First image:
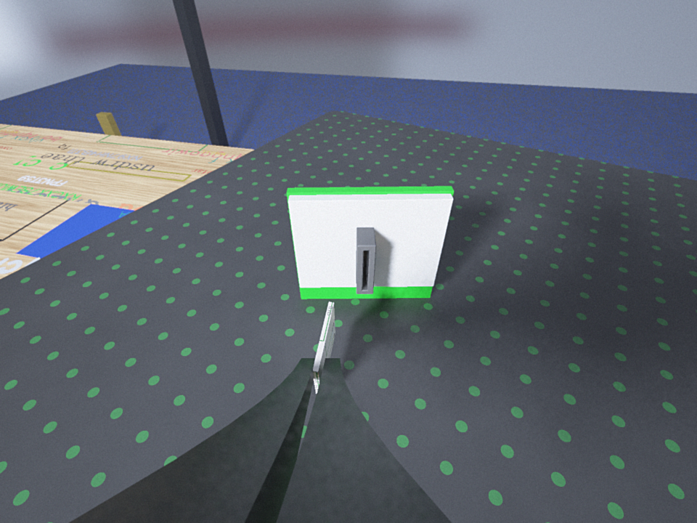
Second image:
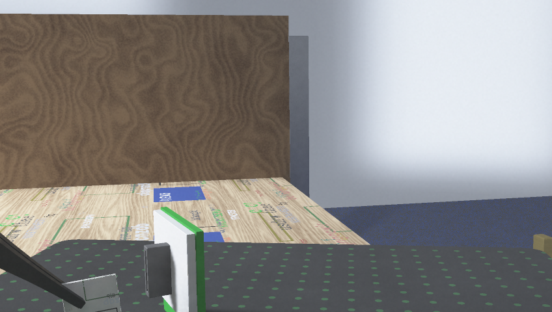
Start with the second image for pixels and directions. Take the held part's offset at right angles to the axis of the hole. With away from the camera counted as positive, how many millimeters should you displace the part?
-19.5 mm
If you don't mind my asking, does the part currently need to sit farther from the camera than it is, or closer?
closer
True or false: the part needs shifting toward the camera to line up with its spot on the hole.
True
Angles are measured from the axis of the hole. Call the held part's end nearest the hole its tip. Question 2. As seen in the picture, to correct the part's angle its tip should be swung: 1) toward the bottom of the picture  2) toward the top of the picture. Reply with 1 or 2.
1
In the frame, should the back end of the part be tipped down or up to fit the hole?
up
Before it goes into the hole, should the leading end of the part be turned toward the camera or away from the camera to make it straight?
away
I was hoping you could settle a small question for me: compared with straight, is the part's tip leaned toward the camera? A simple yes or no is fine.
Yes
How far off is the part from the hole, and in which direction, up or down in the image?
10.0 mm down
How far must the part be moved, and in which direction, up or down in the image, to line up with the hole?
10.0 mm up
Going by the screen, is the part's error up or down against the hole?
The error is down on the screen.
